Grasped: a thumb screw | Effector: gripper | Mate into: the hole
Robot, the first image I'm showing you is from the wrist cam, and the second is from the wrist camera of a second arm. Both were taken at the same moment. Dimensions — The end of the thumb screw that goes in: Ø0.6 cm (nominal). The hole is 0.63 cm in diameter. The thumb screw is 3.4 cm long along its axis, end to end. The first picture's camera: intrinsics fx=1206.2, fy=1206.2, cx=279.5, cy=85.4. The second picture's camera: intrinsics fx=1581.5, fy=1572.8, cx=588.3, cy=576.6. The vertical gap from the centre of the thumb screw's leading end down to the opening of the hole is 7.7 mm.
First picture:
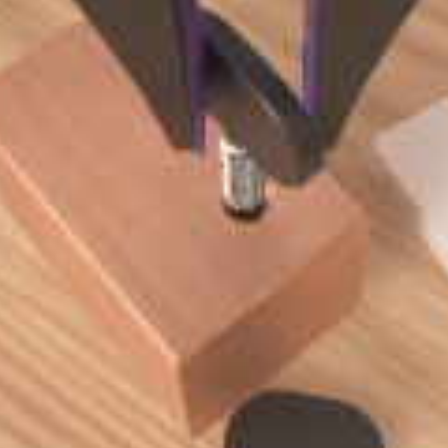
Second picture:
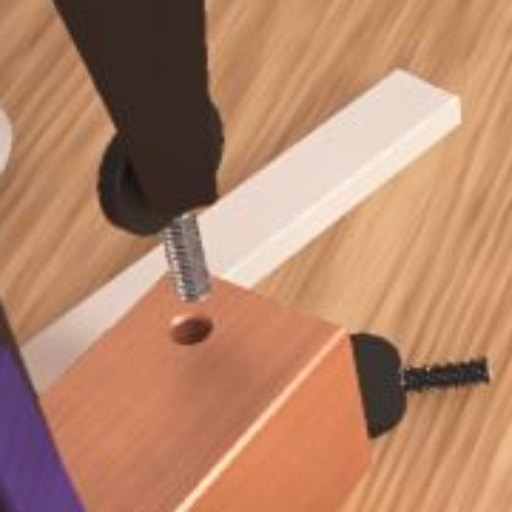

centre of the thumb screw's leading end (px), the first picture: [244, 189]
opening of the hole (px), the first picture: [246, 200]
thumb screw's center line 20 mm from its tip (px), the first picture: [245, 119]
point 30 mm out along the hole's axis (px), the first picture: [241, 88]
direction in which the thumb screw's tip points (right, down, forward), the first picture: [-0.03, 0.50, 0.87]
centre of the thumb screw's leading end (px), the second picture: [193, 291]
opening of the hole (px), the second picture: [190, 328]
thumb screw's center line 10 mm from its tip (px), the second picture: [182, 242]
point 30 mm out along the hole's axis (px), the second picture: [147, 184]
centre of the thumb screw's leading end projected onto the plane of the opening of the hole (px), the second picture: [203, 325]
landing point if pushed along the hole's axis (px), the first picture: [245, 214]

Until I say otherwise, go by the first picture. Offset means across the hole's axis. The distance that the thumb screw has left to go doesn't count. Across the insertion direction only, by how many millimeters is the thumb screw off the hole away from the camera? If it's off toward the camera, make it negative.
-2.2 mm

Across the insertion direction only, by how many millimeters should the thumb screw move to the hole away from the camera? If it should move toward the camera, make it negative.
+2.2 mm

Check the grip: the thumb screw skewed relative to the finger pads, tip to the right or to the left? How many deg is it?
1.8° left

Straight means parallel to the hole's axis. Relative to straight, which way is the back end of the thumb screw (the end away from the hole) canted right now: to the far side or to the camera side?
Camera side

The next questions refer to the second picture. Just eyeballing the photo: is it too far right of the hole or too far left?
It's too far right.
